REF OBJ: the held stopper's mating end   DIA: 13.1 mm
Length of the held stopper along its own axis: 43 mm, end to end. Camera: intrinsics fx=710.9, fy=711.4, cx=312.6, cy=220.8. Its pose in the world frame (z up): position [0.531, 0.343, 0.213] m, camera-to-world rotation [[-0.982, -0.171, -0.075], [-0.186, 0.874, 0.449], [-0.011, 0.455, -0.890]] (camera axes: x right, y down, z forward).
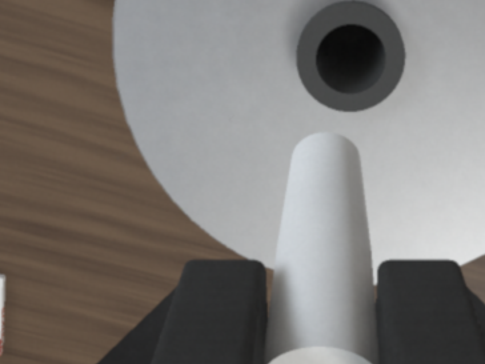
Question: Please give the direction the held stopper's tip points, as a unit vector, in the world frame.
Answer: [0.03, -0.24, -0.97]
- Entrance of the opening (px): (350, 59)

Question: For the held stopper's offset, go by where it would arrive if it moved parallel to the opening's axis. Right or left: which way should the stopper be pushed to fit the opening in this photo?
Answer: It should be pushed to the right.
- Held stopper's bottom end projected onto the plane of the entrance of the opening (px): (325, 101)
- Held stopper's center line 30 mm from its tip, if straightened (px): (327, 254)
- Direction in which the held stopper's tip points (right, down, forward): [0.03, -0.66, 0.75]
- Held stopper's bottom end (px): (326, 161)

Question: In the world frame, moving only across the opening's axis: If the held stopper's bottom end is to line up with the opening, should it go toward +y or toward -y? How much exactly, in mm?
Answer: -y, 9.1 mm

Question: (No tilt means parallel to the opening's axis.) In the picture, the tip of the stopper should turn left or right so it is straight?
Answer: left

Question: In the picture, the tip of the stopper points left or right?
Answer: right

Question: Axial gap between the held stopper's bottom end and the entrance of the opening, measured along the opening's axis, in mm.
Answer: Can't tell exactly when looking along the axis: about 18 to 33 mm. A look from the side would help.
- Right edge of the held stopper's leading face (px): (360, 159)
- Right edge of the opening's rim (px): (385, 56)
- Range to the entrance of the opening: 14.2 cm

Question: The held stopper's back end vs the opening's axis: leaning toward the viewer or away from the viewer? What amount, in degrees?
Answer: Away, 13.8°

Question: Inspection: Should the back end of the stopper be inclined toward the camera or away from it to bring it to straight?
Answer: The back end should be inclined 13.8° toward the camera.

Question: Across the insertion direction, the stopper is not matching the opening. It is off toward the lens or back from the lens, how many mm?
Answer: Back from the lens, 7.9 mm.

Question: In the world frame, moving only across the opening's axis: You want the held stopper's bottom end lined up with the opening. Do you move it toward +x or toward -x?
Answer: -x

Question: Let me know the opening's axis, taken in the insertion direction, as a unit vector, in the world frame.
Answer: [0.00, 0.00, -1.00]
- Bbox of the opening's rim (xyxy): [315, 24, 385, 93]
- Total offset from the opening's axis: 9.7 mm
